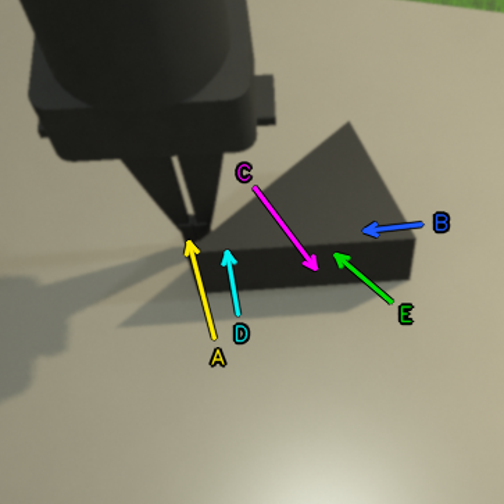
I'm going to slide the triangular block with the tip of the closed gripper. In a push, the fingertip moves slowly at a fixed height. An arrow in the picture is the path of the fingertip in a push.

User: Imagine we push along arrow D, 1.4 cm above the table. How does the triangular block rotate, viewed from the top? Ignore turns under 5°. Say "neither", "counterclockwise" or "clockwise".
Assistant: clockwise
